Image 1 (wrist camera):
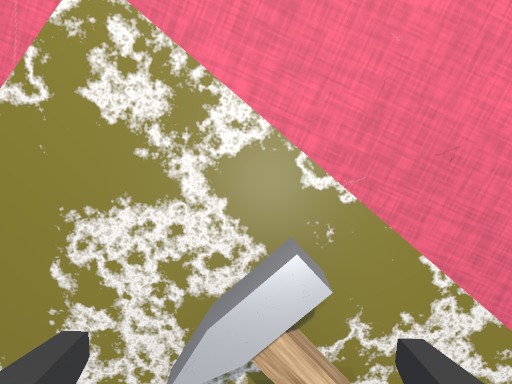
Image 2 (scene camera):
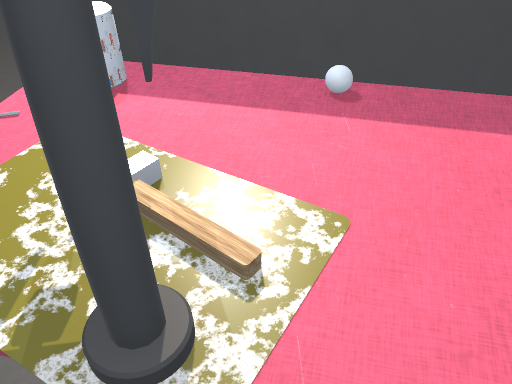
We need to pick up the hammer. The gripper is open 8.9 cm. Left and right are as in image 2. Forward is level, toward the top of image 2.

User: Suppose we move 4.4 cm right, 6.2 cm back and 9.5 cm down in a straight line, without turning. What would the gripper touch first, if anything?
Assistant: The hammer
